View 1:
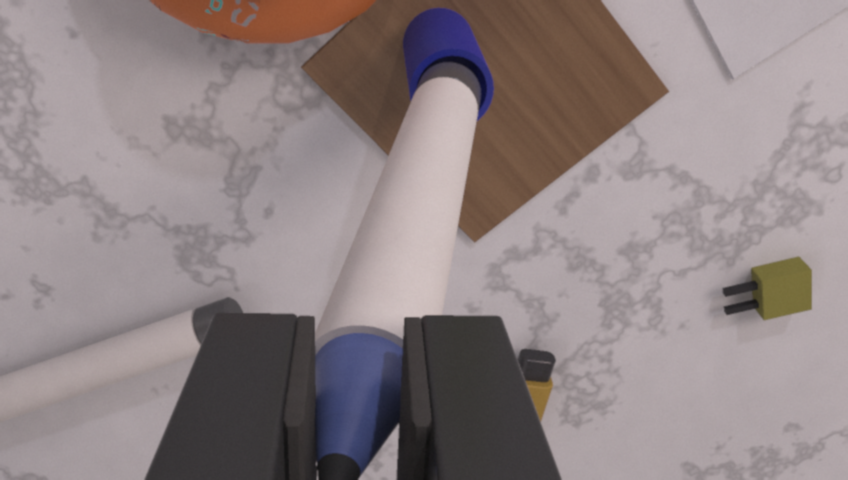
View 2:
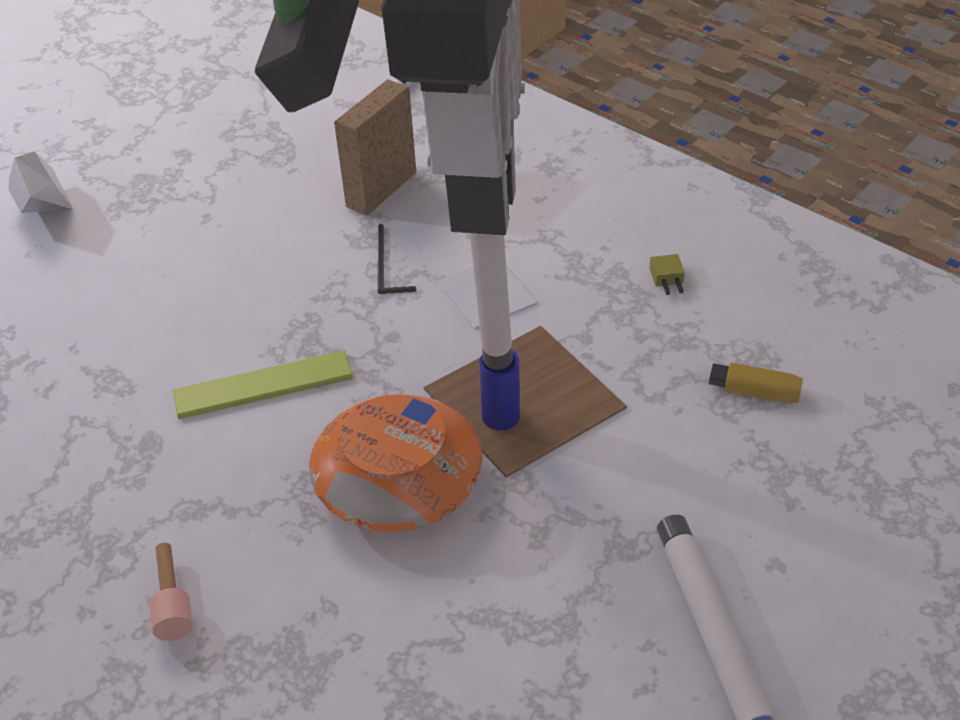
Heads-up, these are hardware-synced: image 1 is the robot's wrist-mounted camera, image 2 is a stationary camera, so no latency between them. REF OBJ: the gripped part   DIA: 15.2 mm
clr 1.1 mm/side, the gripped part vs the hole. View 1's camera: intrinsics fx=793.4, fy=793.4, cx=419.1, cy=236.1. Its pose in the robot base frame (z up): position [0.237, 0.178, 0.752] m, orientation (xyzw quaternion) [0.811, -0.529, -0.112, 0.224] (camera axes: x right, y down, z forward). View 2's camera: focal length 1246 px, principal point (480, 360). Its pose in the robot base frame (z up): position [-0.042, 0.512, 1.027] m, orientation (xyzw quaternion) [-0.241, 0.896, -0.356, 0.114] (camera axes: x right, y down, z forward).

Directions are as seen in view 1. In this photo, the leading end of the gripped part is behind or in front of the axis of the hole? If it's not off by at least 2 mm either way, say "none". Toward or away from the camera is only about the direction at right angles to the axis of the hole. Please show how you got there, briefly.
View 1: leading end at (449, 92), hole at (451, 90)
View 2: leading end at (497, 358), hole at (499, 360)
Let g be the gap along the axis, d the offset away from view 1's camera, and s the offset to the right in view 1
s ≈ -0.7 mm
In view 1 it looks 0.2 mm out along the axis: 0.33 g + 0.94 d = 0.2
In view 2 it looks 1.5 mm out along the axis: 0.69 g + 0.11 d + 0.71 s = 1.5
Solving: g = 3.0 mm, d = -0.9 mm
Final answer: none
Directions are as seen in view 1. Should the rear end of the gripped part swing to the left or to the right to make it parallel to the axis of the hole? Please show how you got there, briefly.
Leading end at (449, 92)
50 mm back along its center line: (424, 175)
If it were straight, that would be at (473, 179)
The difference has a component of 45.4 px to the left
At about 5.4 px/mm, that's 45.4 / 5.4 = 8.4 mm
Its rear end leans asin(8.4 / 50) = 10° that way, so its leading end points to the right
Final answer: right
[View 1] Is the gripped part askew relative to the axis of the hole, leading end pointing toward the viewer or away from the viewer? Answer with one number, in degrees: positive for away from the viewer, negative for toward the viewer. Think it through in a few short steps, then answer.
Leading end at (449, 92)
50 mm back along its center line: (424, 175)
If it were straight, that would be at (473, 179)
The difference has a component of 14.7 px toward the viewer
At about 4.9 px/mm, that's 14.7 / 4.9 = 3.0 mm
Its rear end leans asin(3.0 / 50) = 3° that way, so its leading end points away from the viewer
Final answer: 3
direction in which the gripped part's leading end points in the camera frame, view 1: [0.12, -0.47, 0.88]
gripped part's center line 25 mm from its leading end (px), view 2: (495, 330)
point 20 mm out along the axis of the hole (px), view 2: (498, 333)
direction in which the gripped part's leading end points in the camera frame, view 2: [0.06, 0.55, 0.83]
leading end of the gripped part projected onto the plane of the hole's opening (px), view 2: (498, 362)
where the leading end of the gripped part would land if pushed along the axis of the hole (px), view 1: (448, 88)
